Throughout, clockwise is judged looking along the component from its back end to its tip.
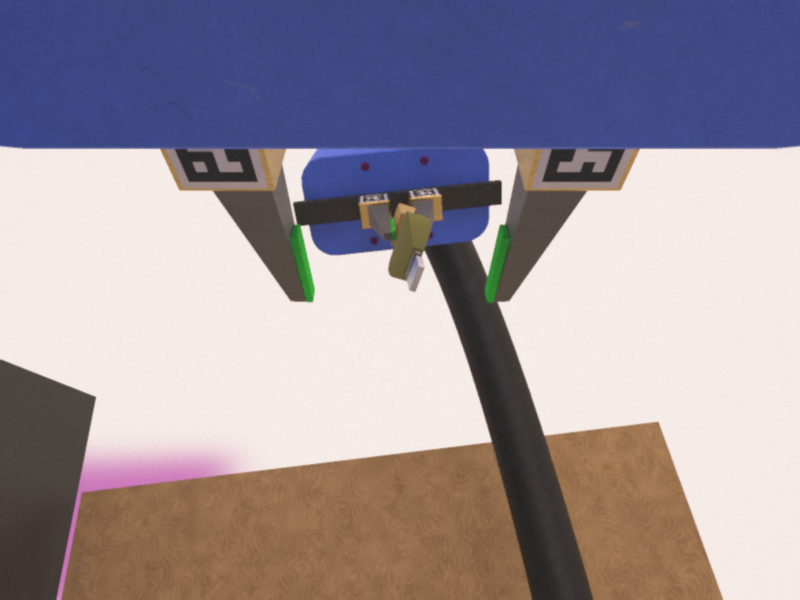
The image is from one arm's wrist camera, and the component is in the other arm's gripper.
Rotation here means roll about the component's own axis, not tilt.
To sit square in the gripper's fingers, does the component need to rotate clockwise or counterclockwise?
Clockwise
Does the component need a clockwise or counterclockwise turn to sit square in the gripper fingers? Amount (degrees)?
Clockwise, 24°
